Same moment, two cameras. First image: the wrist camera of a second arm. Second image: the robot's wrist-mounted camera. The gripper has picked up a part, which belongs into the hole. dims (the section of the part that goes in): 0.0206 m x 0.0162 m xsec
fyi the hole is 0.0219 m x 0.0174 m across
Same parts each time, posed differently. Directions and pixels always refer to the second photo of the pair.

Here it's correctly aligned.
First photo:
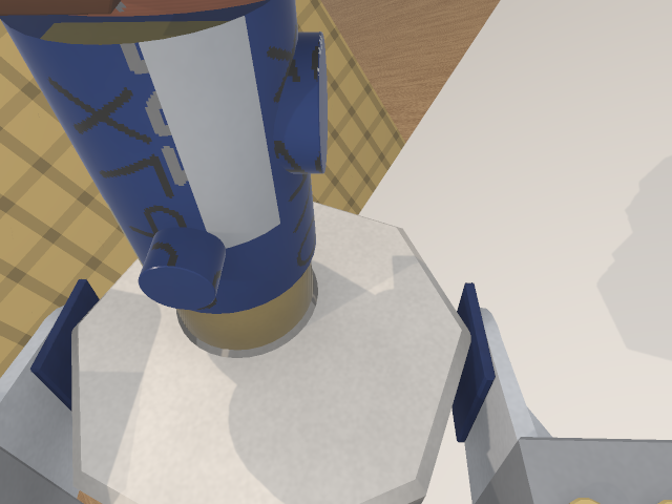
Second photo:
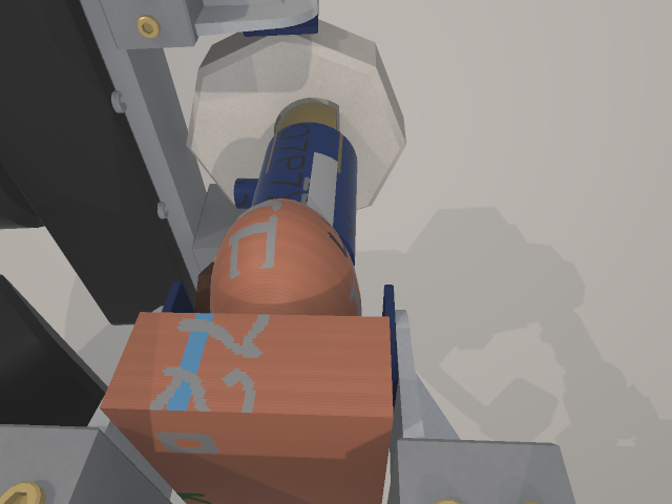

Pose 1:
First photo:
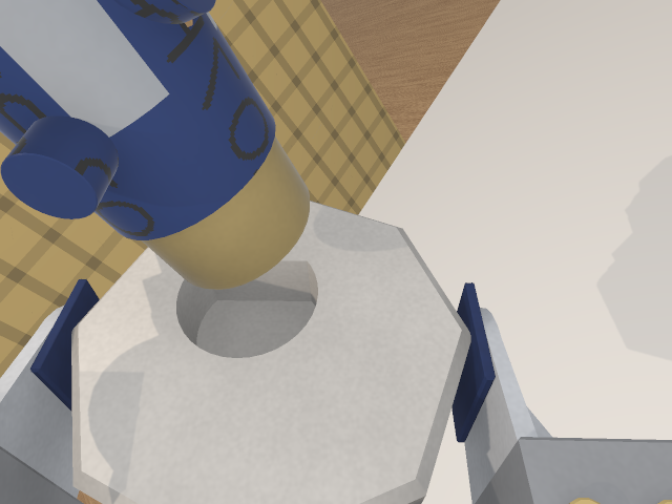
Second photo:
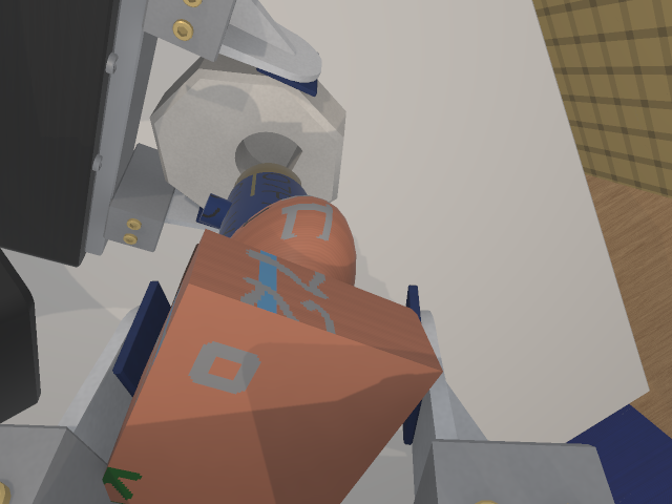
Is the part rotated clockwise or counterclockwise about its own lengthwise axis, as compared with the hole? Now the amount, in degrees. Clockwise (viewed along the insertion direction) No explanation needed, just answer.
Clockwise, 1°
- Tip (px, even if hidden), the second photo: (269, 196)
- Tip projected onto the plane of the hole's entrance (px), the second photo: (275, 169)

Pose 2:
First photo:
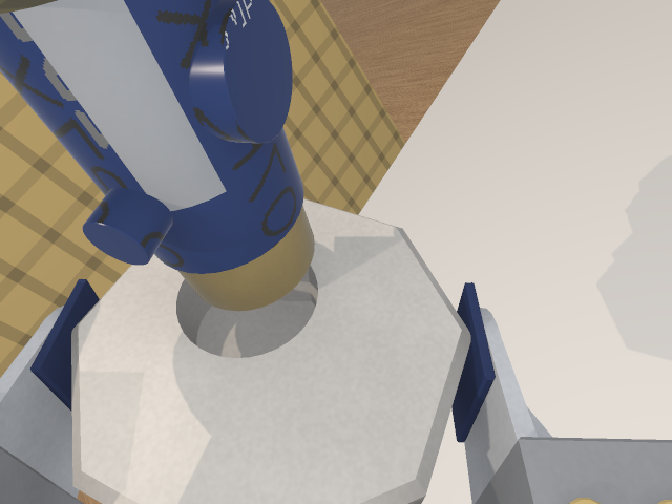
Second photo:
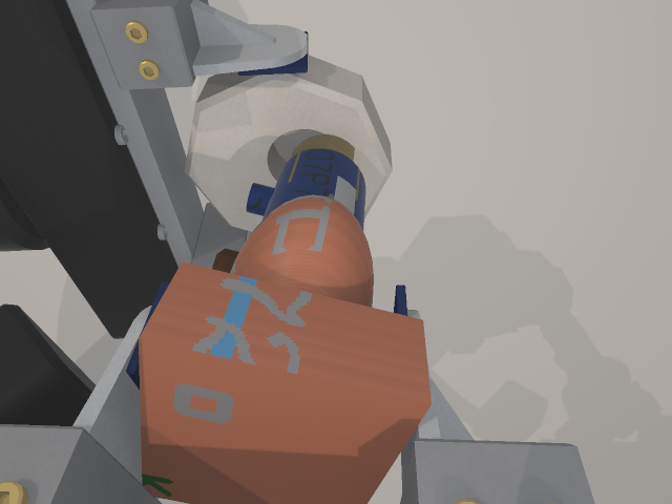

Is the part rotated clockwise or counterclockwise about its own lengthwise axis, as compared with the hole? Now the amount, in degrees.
Clockwise, 15°
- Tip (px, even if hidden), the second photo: (326, 168)
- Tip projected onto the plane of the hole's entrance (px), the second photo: (326, 164)

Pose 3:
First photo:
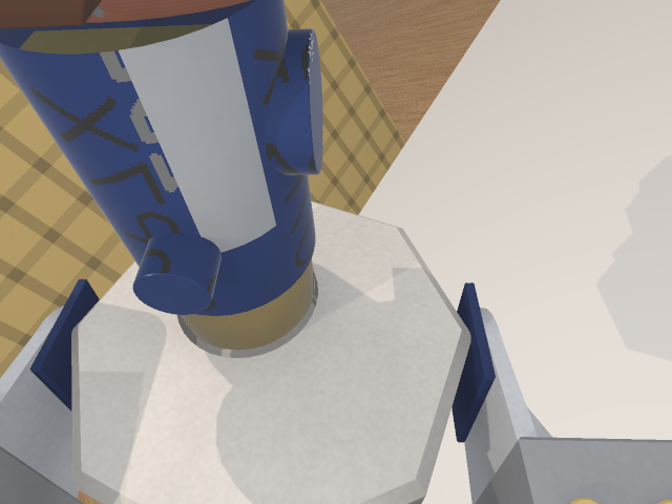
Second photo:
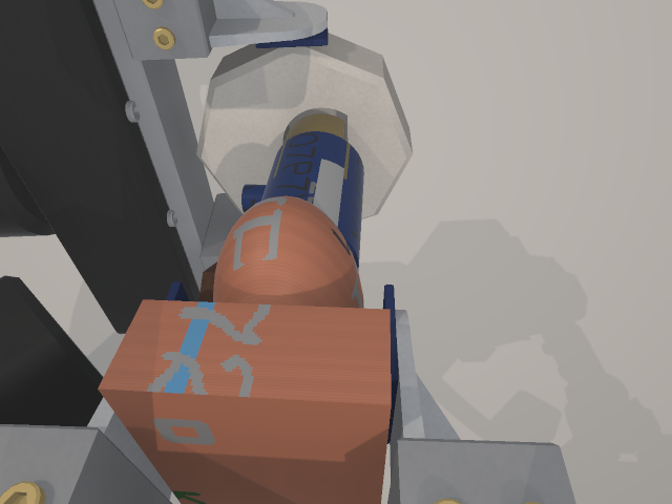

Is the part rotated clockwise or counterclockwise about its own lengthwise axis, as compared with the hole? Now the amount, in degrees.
0°
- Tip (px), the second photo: (323, 147)
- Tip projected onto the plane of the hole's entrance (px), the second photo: (323, 146)

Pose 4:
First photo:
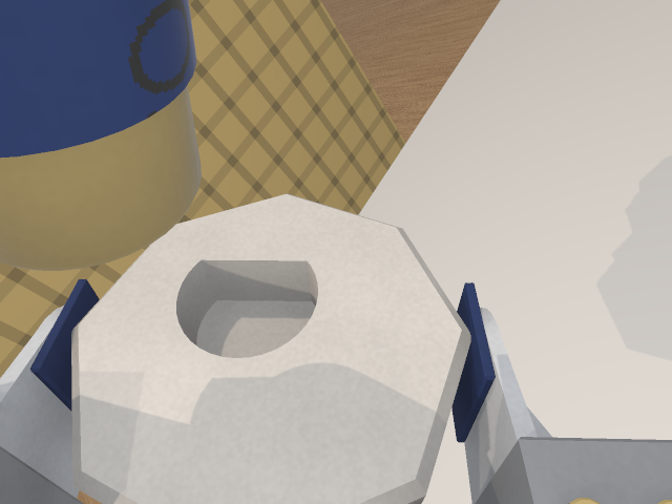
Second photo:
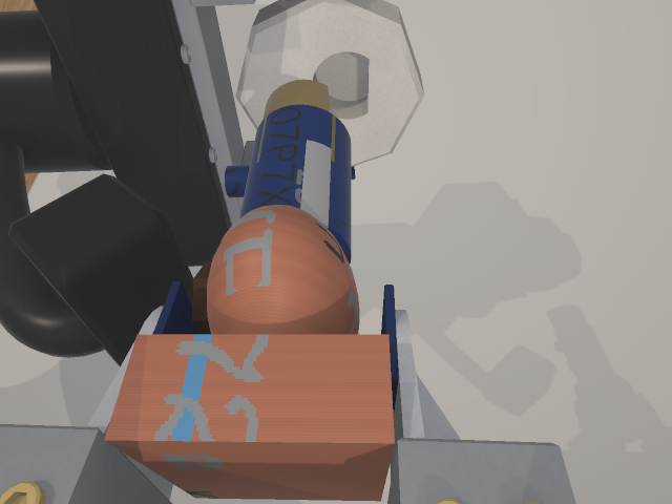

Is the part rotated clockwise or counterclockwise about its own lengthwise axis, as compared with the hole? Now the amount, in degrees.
0°
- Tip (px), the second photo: (306, 114)
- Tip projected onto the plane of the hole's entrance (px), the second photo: (315, 61)
